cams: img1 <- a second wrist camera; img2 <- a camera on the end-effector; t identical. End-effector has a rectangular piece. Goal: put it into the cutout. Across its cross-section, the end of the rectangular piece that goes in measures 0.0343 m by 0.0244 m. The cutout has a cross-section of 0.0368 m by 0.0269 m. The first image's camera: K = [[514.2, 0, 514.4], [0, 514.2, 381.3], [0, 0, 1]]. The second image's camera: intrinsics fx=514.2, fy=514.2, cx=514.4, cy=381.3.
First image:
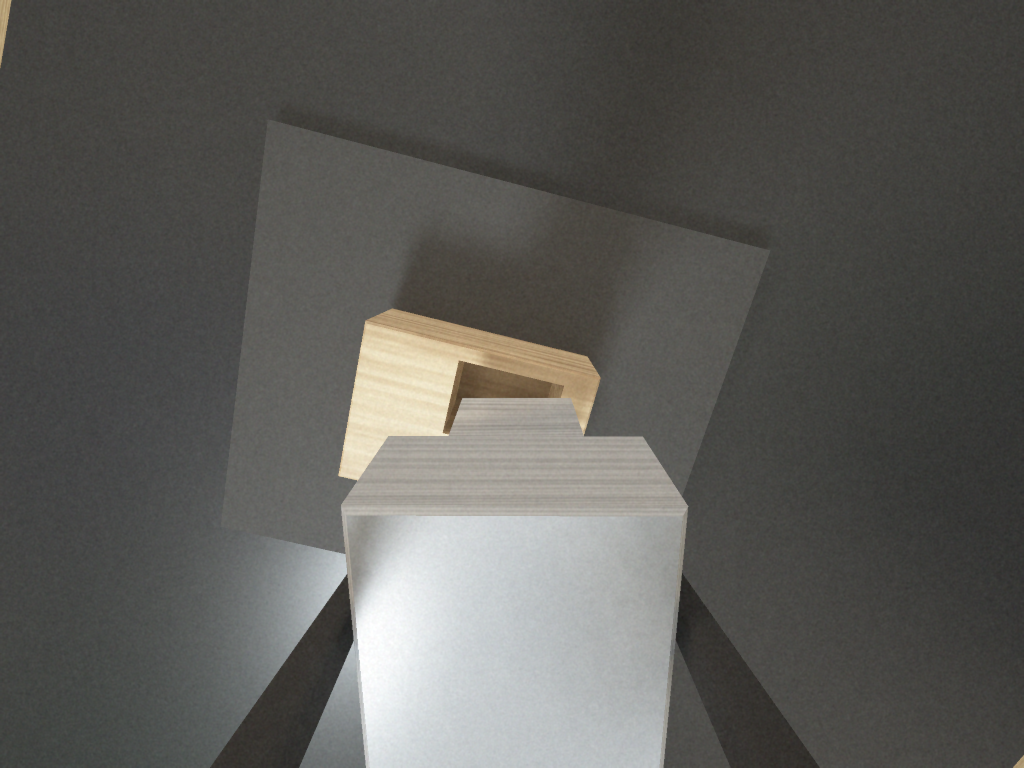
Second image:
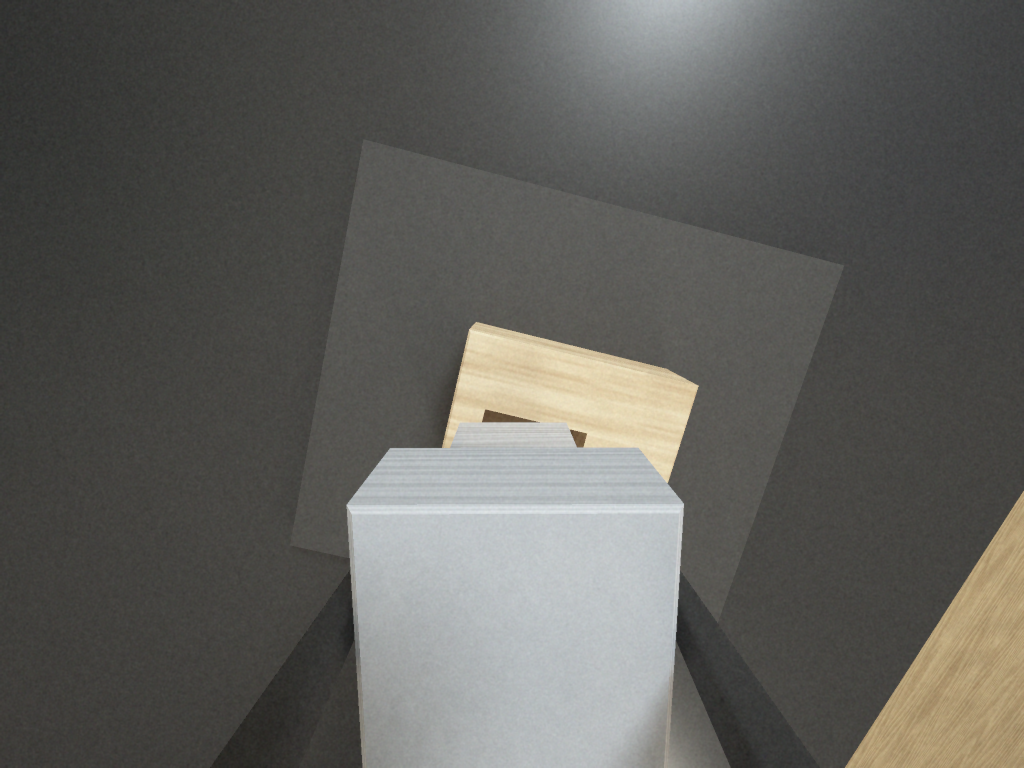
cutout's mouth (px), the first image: (502,409)
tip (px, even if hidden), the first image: (516,432)
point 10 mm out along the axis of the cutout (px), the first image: (501,418)
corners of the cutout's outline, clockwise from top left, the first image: (458,360), (564,385), (544,457), (442,433)
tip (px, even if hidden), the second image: (513,457)
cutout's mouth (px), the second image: (527,457)
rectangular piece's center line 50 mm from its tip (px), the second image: (514,526)
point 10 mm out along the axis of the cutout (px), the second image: (528,467)
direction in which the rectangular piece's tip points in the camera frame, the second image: [-0.01, -0.17, 0.98]
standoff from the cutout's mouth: 12.0 mm
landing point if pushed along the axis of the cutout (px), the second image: (512,446)
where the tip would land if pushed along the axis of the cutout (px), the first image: (516,420)
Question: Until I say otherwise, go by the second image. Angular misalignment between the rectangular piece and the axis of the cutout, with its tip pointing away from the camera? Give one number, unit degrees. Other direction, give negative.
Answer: 0.6
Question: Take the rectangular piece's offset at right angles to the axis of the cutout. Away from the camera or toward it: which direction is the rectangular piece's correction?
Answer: Away from the camera.
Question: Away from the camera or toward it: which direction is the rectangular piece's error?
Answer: Toward the camera.
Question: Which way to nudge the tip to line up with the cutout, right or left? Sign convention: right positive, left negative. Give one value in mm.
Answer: 4.7
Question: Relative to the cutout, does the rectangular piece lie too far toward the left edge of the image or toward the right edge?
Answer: It lies too far toward the left edge.
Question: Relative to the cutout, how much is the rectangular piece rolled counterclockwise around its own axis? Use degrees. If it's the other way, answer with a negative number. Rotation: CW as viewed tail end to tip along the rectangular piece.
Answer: 13.9
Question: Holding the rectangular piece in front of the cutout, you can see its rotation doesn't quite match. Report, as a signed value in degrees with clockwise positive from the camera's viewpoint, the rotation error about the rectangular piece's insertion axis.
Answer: -13.9 degrees
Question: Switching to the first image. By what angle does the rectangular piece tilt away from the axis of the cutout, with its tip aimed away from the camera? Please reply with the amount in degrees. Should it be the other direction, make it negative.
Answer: -0.5
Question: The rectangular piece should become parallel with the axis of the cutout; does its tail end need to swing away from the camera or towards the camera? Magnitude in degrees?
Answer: towards, 0.5°
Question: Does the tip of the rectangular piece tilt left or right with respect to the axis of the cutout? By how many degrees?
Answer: left, 0.2°
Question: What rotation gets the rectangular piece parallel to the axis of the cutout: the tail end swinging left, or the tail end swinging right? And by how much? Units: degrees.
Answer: left, 0.2°
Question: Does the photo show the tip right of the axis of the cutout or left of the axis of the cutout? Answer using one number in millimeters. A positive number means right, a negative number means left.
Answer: 5.2
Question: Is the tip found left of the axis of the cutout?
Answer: no
